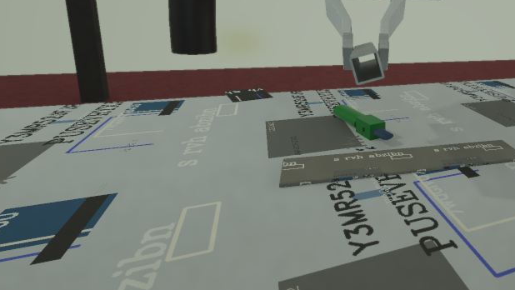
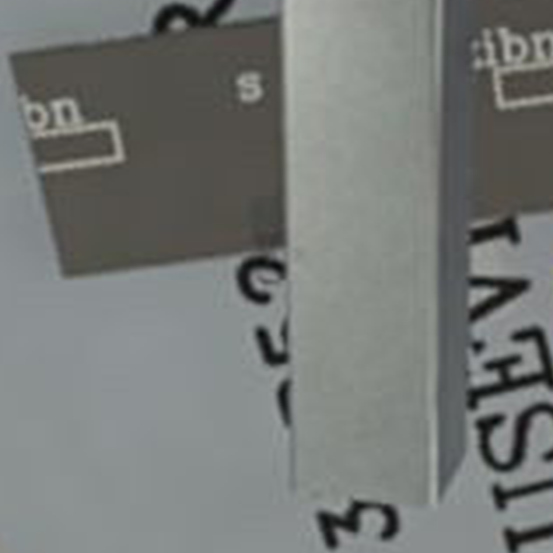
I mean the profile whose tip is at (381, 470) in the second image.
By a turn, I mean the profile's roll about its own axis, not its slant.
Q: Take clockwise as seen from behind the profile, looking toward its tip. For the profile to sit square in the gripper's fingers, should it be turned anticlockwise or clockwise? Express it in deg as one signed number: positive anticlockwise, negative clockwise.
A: 16
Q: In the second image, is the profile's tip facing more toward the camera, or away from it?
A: Away
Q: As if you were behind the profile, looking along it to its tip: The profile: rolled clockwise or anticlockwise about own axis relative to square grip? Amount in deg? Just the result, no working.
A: 16° clockwise
